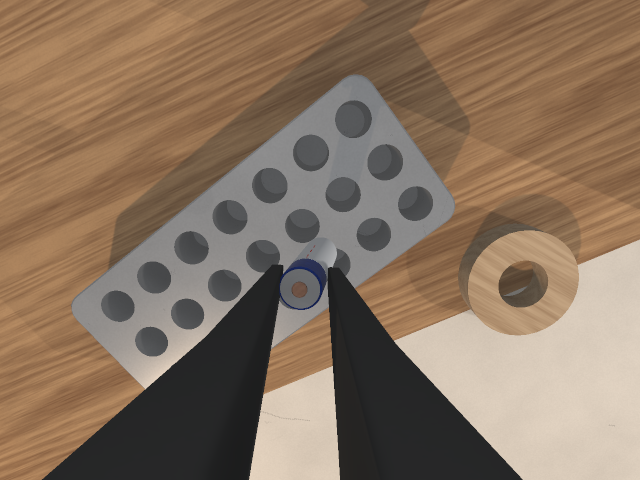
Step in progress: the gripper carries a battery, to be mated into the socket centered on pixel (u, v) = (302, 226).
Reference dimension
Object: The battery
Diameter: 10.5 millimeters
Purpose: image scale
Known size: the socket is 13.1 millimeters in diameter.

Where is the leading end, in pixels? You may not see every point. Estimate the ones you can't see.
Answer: x=321, y=252

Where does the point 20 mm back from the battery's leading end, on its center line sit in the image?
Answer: x=313, y=266

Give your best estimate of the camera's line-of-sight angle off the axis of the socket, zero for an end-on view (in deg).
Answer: 12

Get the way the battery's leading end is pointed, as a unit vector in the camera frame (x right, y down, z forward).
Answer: [0.11, -0.15, 0.98]

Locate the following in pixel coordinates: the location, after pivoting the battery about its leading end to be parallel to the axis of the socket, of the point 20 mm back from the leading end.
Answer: x=321, y=271

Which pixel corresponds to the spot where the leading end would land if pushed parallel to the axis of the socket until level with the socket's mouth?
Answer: x=320, y=237

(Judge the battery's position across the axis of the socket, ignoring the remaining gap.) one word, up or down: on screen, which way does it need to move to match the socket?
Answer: up

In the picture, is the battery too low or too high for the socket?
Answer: It's too low in the picture.

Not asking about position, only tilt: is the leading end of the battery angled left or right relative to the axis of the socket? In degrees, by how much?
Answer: 7° right

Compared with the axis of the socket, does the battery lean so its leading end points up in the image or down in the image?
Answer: down

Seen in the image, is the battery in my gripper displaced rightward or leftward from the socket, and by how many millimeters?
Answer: Rightward, 7.0 mm

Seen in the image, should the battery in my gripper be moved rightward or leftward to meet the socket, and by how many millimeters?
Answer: Leftward, 7.0 mm
